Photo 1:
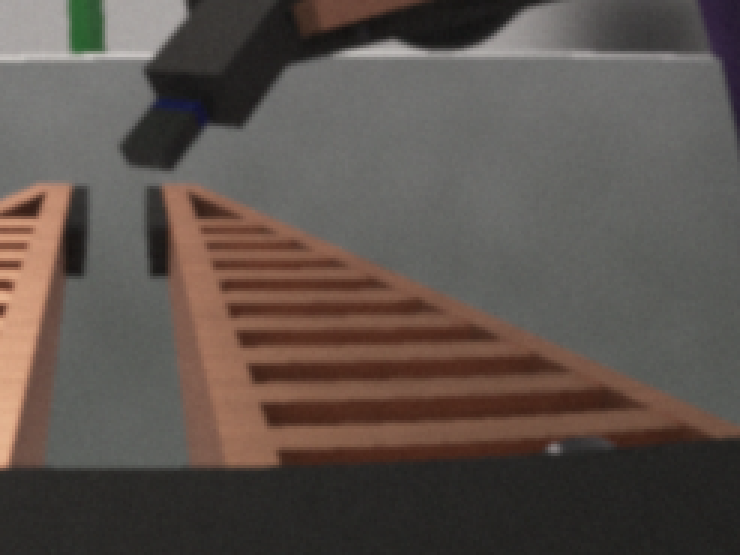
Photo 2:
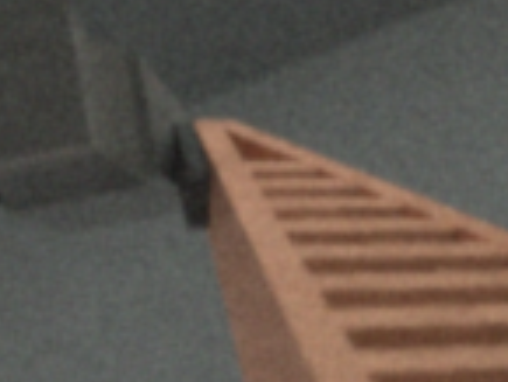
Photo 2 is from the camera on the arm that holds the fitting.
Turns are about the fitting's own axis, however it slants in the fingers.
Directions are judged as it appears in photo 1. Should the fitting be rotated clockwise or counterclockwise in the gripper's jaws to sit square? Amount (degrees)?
9° counterclockwise

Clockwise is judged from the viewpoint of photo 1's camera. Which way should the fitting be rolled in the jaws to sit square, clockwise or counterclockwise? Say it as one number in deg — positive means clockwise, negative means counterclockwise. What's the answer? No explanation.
-9

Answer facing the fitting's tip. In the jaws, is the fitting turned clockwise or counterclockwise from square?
Clockwise
